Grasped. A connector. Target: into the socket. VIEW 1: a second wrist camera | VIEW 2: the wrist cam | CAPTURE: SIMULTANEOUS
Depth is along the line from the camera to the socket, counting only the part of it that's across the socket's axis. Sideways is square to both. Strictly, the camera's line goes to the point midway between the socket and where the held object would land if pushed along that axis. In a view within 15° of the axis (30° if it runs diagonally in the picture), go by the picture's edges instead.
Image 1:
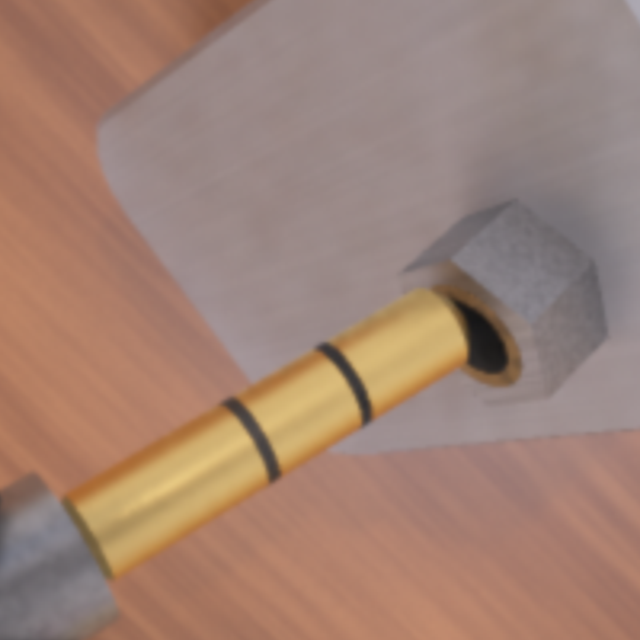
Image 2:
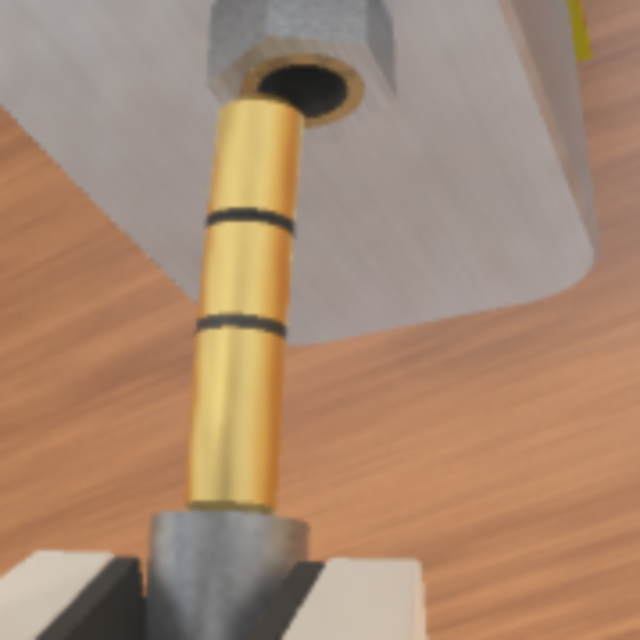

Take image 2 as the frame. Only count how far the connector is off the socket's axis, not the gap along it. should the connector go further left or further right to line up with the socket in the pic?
further right
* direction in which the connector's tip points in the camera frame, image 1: [0.81, -0.47, 0.35]
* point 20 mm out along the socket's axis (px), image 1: (282, 518)
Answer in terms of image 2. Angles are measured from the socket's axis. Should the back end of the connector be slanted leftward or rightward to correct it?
It should be slanted rightward.
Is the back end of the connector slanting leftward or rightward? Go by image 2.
It slants leftward.
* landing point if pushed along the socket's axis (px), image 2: (262, 86)
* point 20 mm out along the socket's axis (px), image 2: (305, 334)
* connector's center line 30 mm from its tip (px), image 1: (75, 546)
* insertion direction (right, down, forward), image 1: [0.66, -0.59, 0.46]
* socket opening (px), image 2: (302, 91)
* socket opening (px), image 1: (470, 336)
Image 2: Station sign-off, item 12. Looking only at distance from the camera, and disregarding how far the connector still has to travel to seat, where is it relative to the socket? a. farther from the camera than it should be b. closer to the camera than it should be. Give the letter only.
b
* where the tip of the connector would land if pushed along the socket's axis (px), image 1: (465, 306)
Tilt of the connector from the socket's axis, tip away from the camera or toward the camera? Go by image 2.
toward
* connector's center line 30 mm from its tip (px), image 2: (229, 521)
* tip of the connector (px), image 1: (449, 320)
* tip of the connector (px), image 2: (262, 106)
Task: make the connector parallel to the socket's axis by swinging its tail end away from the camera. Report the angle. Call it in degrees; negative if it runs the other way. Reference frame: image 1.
-6
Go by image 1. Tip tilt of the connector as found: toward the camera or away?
As found, the tip is tilted 6° toward the camera.
